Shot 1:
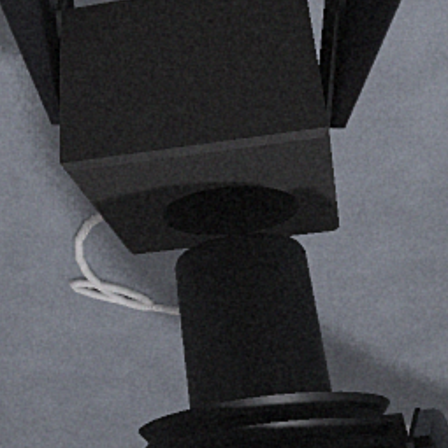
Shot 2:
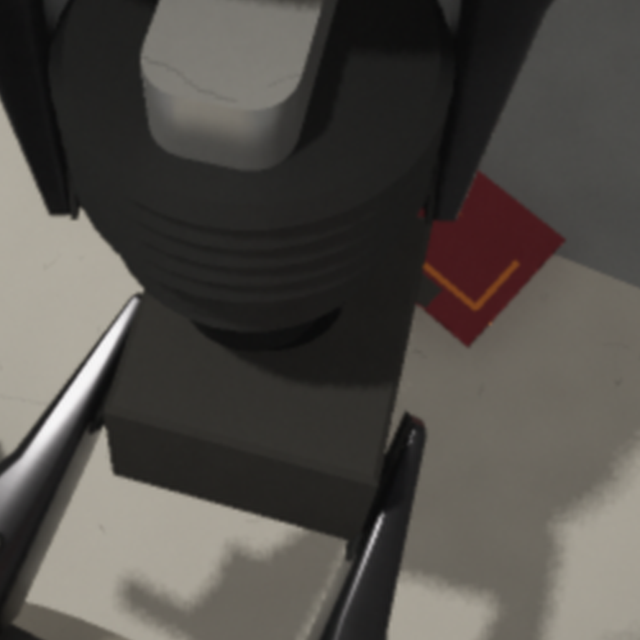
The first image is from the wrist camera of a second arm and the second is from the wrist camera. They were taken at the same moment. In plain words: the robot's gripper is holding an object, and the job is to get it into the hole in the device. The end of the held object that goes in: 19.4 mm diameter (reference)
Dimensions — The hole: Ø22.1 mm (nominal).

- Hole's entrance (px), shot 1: (230, 212)
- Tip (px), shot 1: (239, 255)
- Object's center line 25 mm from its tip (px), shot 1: (265, 435)
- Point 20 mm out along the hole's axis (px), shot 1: (243, 339)
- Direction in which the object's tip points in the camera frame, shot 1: [-0.09, -0.85, 0.52]
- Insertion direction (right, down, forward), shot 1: [-0.05, -0.86, 0.50]
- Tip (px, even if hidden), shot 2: (252, 287)
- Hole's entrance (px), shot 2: (270, 278)
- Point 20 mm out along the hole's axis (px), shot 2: (278, 207)
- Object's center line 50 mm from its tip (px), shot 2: (249, 63)
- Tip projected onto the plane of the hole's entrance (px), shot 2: (249, 317)
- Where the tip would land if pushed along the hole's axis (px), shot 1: (233, 196)
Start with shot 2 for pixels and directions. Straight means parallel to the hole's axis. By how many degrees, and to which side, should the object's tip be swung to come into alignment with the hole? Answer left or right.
2.6 degrees, left
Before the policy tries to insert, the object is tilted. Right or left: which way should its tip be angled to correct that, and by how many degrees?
Left, 2.6 degrees
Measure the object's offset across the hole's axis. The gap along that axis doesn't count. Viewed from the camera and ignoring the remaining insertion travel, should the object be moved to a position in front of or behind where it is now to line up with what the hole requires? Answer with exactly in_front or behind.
behind
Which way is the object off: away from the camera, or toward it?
toward
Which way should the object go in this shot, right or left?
It should go right.
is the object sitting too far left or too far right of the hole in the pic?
too far left
